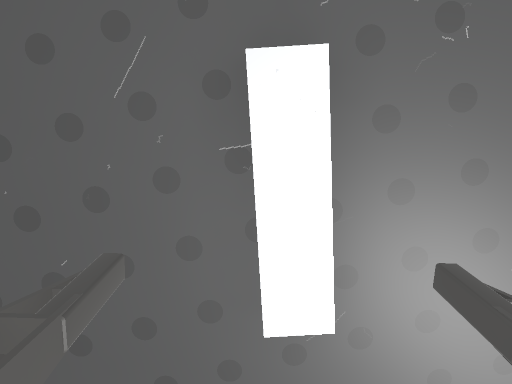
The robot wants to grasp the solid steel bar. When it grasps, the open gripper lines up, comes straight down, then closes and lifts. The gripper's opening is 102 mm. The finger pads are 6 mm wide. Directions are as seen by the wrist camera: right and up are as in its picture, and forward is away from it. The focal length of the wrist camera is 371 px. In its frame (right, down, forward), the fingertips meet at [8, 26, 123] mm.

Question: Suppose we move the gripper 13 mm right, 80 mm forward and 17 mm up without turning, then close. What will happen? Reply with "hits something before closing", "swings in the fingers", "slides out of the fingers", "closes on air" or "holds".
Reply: closes on air
